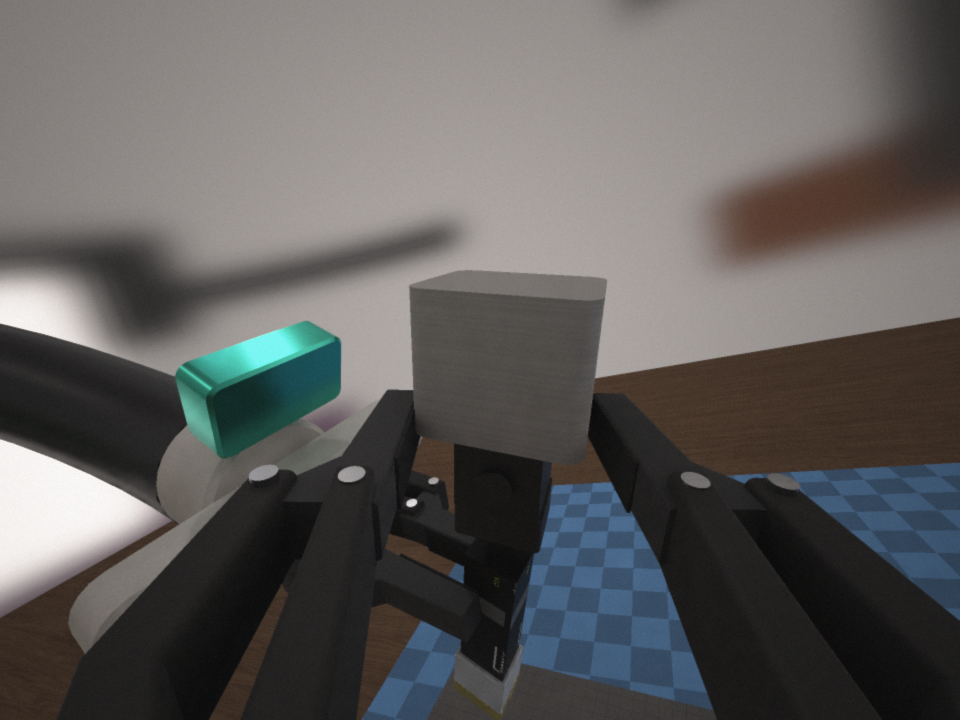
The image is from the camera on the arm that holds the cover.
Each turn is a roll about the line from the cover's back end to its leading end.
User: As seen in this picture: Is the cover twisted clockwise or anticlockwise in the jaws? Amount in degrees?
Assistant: 18 deg clockwise
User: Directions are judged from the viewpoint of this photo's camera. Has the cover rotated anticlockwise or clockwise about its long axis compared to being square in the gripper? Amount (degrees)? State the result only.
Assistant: 18 deg clockwise
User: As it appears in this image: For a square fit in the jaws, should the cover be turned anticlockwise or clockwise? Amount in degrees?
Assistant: 18 deg anticlockwise
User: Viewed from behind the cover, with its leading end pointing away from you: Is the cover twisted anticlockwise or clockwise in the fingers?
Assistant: Clockwise
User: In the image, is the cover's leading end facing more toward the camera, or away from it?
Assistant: Away
